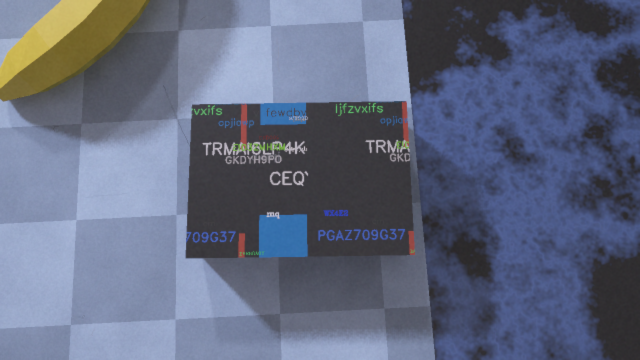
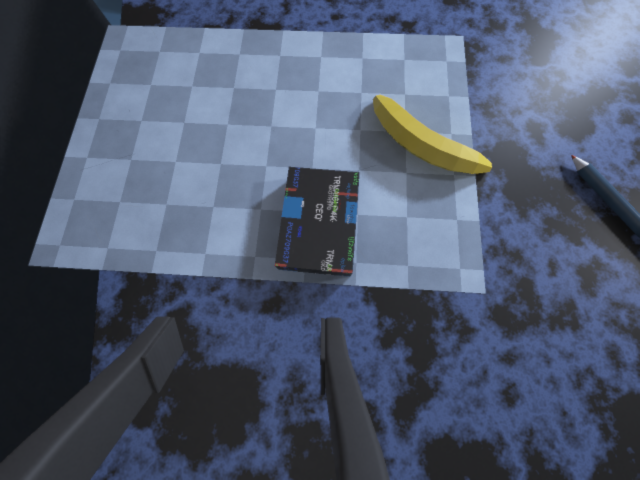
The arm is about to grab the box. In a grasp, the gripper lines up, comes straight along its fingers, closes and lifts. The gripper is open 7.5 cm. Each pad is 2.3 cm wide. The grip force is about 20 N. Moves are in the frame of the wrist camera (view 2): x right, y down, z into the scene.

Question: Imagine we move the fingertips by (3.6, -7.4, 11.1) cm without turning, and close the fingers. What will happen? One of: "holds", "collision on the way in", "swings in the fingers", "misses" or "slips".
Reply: holds

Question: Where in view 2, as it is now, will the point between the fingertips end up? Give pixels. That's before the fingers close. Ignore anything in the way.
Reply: (319, 213)
